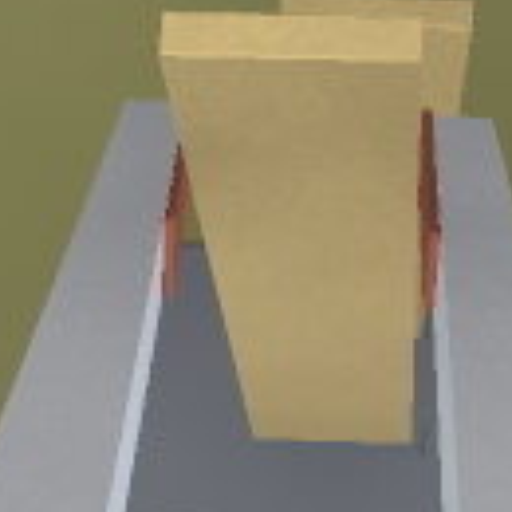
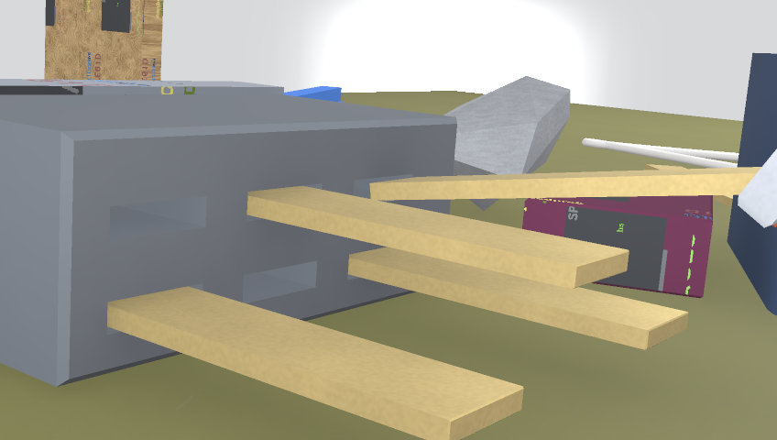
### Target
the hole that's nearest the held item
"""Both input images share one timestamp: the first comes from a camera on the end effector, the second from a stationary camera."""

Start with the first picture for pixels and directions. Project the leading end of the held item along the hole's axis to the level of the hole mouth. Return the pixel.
(332, 434)

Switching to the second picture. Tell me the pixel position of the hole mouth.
(383, 189)

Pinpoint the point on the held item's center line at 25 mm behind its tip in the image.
(510, 185)

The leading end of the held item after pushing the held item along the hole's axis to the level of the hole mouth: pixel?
(386, 186)

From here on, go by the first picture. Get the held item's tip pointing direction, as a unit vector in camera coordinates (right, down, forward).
[0.10, 0.51, 0.85]

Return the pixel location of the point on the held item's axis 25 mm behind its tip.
(326, 362)

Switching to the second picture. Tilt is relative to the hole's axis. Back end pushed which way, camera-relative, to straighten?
Toward the camera.

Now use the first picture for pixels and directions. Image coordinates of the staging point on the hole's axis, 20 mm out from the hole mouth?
(349, 350)

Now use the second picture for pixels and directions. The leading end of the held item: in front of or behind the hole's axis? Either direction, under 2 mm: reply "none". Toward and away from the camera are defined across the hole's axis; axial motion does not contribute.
none

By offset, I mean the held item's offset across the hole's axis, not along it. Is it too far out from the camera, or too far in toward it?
Too far out from the camera, 0.8 mm.

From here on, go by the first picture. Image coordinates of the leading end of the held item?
(333, 427)

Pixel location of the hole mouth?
(340, 430)

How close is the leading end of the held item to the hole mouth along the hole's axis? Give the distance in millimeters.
1.9 mm

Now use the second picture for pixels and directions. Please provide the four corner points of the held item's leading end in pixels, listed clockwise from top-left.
(368, 183), (417, 176), (417, 193), (370, 200)

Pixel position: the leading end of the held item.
(394, 188)

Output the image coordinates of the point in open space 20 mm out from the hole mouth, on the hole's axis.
(470, 205)

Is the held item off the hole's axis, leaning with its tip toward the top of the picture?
No

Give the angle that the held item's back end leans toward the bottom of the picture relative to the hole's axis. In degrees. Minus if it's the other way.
-10
